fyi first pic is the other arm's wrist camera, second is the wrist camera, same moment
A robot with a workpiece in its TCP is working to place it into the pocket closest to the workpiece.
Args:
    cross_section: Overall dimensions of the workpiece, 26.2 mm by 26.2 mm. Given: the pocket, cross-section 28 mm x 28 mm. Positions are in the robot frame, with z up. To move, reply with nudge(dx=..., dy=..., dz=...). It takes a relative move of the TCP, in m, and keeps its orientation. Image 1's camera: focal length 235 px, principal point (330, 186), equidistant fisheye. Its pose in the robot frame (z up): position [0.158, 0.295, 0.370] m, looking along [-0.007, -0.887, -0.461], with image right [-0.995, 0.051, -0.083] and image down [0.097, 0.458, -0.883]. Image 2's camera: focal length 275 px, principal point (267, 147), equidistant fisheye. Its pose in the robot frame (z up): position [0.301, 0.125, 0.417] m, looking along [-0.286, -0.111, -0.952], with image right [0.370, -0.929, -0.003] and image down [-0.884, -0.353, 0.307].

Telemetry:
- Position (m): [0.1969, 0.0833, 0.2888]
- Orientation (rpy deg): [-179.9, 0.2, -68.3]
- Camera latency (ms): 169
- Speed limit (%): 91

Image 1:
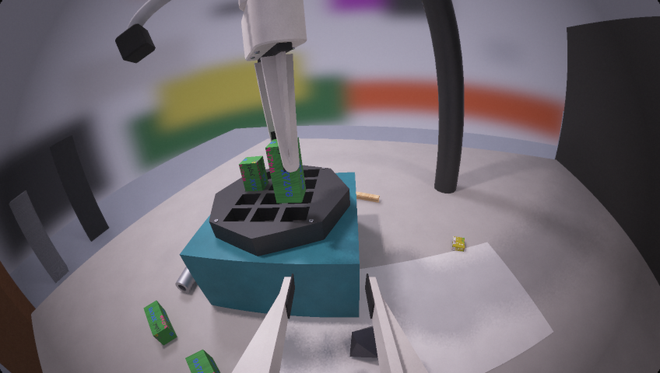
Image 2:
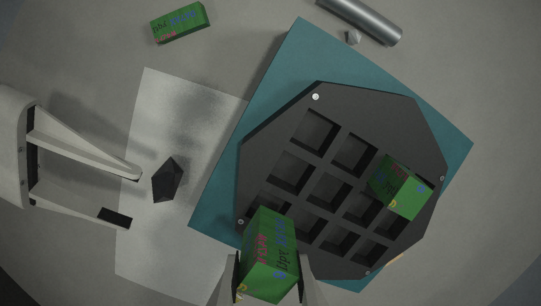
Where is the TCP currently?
[0.1969, 0.0833, 0.2888]
